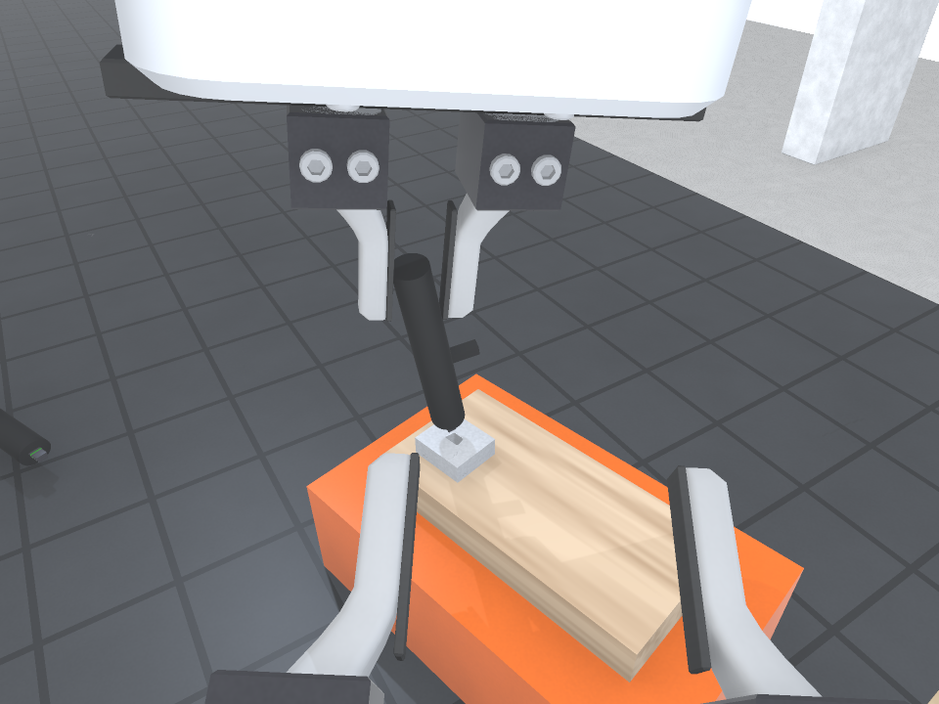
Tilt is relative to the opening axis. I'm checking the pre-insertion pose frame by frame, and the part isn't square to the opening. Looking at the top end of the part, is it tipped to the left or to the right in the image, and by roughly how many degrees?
To the left, about 9°
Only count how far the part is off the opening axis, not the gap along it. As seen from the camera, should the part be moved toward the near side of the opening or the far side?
near
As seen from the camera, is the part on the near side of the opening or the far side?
far
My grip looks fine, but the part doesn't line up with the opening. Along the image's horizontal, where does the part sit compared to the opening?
To the left of it.
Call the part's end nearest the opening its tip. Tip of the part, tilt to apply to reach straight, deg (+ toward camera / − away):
4°
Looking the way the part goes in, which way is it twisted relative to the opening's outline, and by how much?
Clockwise, 28°
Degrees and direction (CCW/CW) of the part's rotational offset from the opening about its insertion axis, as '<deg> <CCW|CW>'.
28 CW
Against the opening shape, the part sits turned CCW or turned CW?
CW
